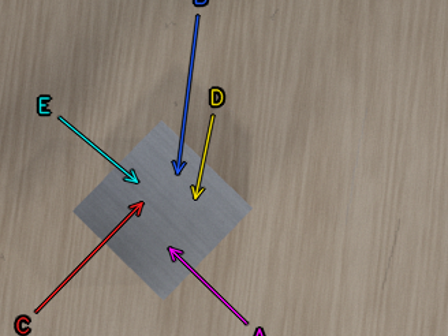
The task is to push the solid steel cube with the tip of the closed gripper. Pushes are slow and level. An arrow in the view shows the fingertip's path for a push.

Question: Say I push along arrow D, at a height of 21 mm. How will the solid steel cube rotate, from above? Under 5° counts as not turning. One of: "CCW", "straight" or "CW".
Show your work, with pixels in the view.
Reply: The push goes from (212, 115) to (195, 198).
In the view, it goes mostly down.
The center of mass is at (171, 209).
The push's line passes right of the center of mass.
Pushing down, right of the center of mass, turns it clockwise.
Answer: CW
